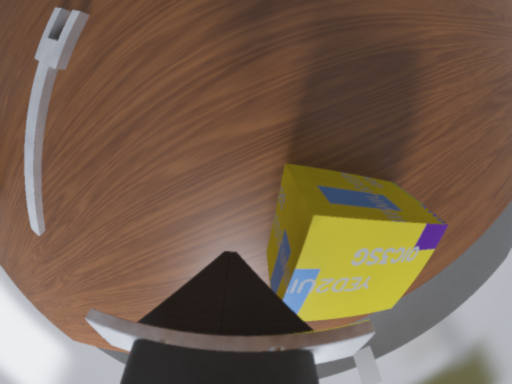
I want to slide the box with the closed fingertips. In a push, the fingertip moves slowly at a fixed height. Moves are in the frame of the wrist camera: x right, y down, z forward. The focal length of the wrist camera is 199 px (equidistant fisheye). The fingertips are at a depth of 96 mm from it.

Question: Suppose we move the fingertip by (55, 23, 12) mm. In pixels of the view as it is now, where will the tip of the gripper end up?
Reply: (325, 281)

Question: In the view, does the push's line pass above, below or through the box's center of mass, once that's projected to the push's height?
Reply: Below it

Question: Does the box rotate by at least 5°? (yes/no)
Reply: yes

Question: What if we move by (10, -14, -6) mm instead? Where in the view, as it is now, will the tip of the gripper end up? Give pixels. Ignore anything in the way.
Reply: (250, 230)

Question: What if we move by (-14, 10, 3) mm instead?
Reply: (206, 270)

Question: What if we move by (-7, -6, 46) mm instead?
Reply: (228, 227)

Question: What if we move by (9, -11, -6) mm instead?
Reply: (247, 236)
